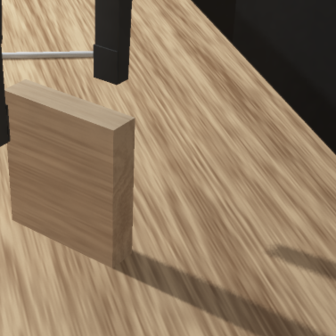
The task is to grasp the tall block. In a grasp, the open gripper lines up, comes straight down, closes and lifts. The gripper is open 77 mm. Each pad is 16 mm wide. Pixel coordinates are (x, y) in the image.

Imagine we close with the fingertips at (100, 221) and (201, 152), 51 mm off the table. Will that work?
No
